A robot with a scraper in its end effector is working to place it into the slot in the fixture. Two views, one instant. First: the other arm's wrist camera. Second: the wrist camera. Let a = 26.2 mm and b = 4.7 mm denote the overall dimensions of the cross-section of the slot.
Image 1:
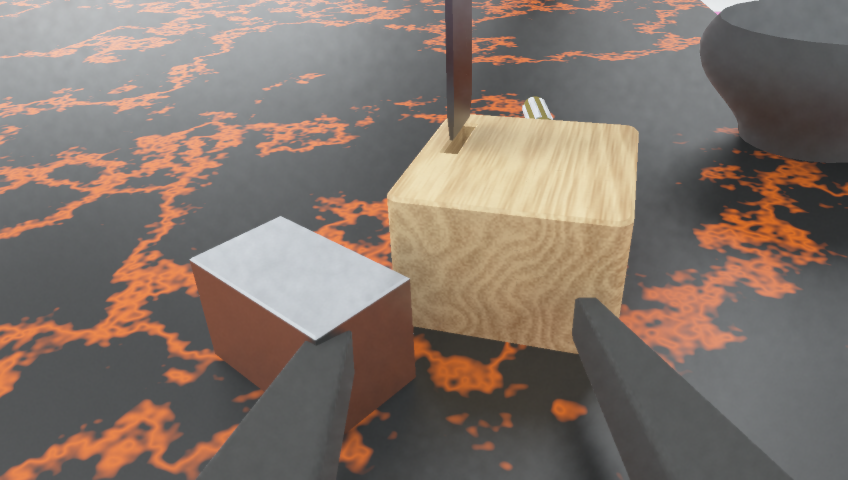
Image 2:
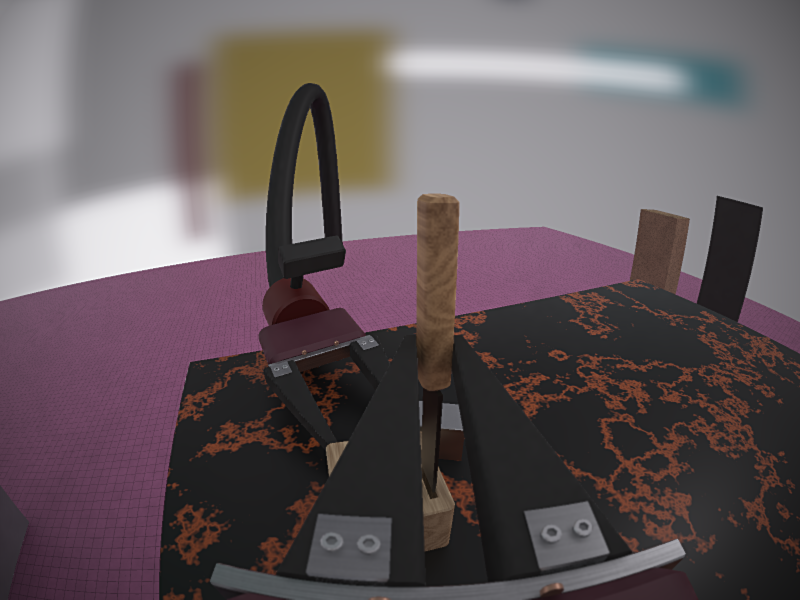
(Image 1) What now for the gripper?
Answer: It's lined up and straight, so slide it straight in.

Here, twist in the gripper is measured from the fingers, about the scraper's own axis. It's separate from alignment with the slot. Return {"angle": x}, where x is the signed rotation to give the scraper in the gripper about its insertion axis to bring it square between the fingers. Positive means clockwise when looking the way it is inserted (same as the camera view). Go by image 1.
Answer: {"angle": 14}

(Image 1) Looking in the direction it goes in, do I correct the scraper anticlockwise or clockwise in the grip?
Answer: clockwise

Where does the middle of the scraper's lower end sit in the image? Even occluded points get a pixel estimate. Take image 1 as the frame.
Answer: [460, 127]

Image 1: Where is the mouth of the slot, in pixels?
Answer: [459, 137]

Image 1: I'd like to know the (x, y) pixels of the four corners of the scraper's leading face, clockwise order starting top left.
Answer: [466, 116], [469, 116], [453, 140], [449, 140]

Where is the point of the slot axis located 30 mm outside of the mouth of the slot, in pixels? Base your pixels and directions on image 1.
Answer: [458, 48]

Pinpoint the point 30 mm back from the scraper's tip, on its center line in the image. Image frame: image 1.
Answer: [459, 37]

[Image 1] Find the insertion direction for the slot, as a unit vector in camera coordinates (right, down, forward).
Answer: [0.04, 0.86, 0.51]

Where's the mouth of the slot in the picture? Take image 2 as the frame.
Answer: [427, 481]

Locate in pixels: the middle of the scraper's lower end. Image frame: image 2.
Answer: [428, 478]

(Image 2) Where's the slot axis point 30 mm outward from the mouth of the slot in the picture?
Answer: [429, 447]

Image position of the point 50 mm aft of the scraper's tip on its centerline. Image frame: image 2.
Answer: [431, 416]

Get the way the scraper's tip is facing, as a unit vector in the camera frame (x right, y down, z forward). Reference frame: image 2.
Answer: [0.00, 0.93, 0.38]

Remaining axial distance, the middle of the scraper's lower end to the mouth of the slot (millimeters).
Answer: 3 mm

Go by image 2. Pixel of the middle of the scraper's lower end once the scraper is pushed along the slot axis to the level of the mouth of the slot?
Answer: [427, 481]

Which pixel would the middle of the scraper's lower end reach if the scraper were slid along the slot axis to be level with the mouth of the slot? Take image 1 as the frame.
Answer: [460, 136]

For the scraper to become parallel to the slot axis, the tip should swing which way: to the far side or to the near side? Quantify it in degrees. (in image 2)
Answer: 0°
